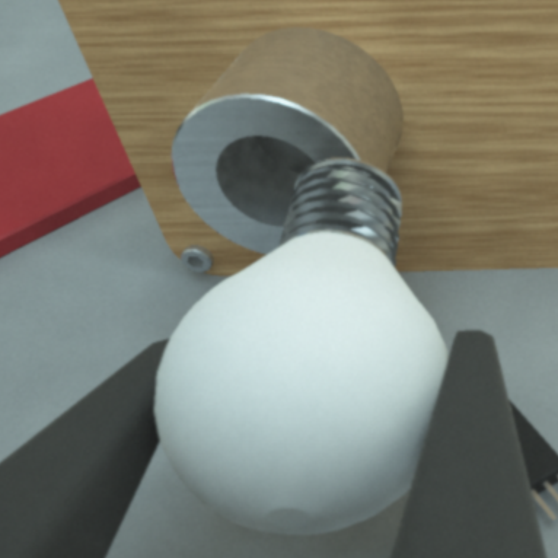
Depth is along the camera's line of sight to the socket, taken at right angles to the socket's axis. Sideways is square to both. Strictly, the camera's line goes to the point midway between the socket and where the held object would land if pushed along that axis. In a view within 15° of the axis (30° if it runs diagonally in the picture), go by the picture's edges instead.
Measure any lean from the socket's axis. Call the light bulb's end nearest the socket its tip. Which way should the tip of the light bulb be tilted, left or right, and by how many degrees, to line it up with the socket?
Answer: Right, 10 degrees
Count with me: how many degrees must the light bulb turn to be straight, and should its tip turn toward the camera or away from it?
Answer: 6 degrees, away from the camera.
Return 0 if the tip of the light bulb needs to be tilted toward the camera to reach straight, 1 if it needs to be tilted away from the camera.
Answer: 1
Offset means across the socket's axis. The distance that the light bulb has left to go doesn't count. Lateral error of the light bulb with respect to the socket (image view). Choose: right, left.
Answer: Right
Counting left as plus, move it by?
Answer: 11.2 mm
